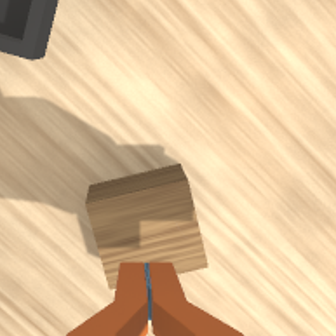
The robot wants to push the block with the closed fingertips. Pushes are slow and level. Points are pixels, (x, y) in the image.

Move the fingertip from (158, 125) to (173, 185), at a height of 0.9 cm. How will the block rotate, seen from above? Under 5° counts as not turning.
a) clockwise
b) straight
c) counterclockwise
a
